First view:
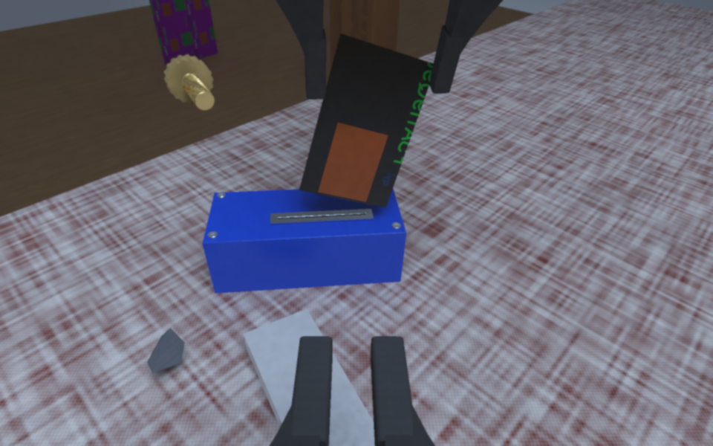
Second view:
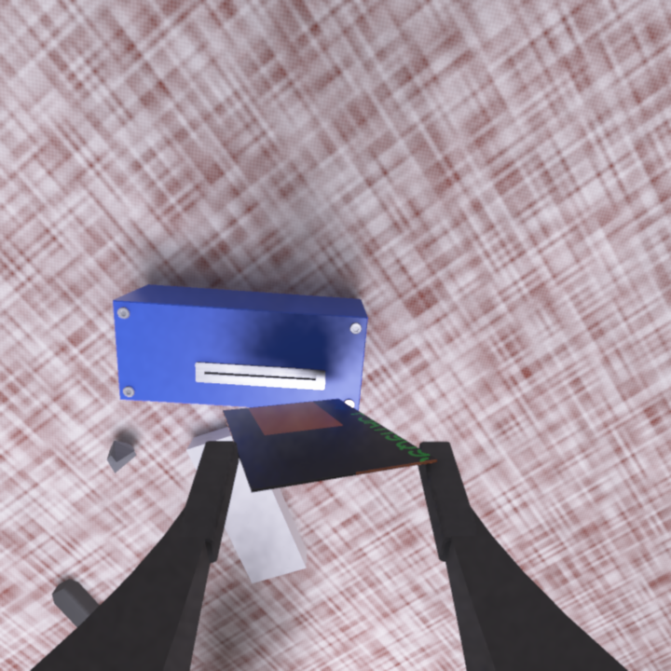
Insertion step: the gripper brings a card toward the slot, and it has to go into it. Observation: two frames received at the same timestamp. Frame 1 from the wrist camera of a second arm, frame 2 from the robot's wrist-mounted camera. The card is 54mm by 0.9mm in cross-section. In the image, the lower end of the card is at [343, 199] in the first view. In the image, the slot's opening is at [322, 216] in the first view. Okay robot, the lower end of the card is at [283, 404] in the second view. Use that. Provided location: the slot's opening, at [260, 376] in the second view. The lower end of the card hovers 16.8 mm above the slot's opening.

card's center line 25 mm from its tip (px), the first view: [356, 159]
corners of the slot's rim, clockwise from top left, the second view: [207, 371], [313, 378], [313, 380], [207, 374]
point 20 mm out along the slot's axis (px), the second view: [254, 393]
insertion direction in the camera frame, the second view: [-0.02, -0.29, 0.96]
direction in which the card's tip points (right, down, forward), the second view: [-0.33, -0.07, 0.94]
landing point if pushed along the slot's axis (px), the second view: [286, 390]
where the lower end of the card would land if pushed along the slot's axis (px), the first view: [343, 221]
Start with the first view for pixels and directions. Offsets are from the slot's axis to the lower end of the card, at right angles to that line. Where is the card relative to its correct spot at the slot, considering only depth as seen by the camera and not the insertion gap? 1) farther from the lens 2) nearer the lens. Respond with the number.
2
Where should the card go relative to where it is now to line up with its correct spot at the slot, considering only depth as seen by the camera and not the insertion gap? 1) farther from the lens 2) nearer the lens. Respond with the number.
1
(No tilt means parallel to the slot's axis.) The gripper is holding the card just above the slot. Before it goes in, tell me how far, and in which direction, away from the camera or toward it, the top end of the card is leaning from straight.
14 degrees, away from the camera
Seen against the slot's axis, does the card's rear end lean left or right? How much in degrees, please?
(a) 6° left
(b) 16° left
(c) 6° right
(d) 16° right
d
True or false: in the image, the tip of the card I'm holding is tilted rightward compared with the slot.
False
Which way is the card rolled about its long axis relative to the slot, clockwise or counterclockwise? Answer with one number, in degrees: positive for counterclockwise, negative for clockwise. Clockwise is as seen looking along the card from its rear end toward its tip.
3
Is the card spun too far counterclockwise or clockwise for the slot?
Counterclockwise
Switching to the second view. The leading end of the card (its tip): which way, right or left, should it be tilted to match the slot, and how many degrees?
Right, 14°
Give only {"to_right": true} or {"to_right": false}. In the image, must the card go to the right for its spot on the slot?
{"to_right": false}
